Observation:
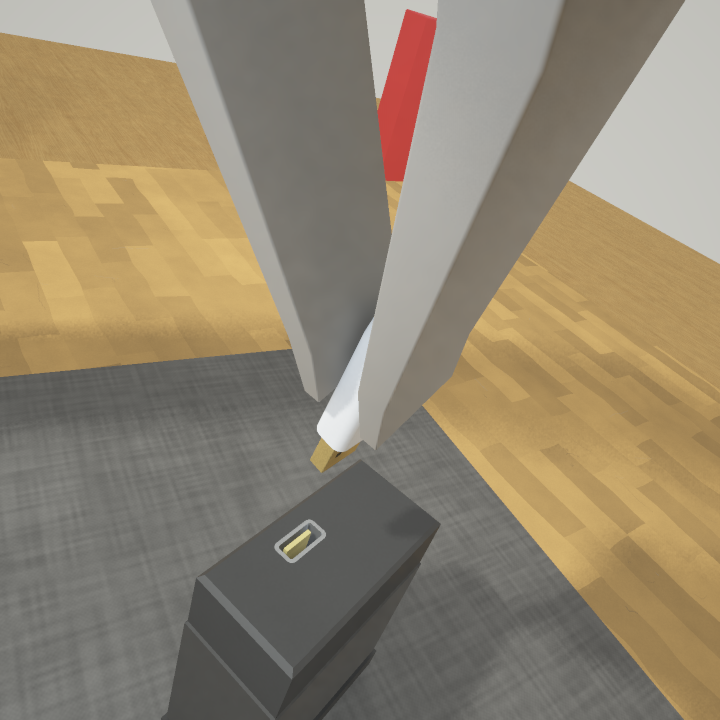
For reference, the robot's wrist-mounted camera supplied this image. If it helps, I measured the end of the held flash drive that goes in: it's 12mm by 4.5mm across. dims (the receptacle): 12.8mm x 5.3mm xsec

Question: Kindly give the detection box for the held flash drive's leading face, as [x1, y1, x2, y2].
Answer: [309, 438, 355, 473]
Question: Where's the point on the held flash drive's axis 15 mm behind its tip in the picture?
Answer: [353, 419]
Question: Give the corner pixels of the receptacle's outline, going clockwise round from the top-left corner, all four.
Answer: [277, 547], [309, 522], [323, 534], [291, 560]
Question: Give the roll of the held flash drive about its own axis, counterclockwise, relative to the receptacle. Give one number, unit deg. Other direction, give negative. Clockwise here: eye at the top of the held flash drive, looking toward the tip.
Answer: -2
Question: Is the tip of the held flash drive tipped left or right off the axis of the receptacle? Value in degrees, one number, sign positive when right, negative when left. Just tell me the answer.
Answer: -6
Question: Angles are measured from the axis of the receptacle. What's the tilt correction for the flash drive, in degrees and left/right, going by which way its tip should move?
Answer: 6° right
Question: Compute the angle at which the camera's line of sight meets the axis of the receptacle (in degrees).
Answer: 38°
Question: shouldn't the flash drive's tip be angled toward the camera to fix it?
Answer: yes
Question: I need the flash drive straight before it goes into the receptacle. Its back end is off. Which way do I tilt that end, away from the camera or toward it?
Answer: Away from the camera.
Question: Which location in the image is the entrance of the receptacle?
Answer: [300, 540]
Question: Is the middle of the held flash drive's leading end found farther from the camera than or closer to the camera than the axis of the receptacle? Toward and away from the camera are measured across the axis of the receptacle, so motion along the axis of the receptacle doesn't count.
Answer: Farther
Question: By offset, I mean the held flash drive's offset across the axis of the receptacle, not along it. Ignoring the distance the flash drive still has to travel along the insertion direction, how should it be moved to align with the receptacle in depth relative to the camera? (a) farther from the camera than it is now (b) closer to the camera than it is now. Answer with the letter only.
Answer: b
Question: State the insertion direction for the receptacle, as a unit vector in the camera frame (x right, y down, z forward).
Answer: [-0.28, 0.79, 0.54]
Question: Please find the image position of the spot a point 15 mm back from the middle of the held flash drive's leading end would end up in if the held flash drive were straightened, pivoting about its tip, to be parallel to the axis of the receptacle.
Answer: [348, 410]
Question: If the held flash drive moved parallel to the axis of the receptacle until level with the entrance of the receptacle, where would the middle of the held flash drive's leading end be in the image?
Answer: [303, 539]
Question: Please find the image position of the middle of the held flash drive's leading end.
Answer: [332, 455]
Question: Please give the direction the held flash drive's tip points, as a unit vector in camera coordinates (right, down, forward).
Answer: [-0.36, 0.66, 0.66]
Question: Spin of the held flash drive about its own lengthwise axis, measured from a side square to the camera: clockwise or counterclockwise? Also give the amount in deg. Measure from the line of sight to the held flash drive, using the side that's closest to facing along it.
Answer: Clockwise, 22°
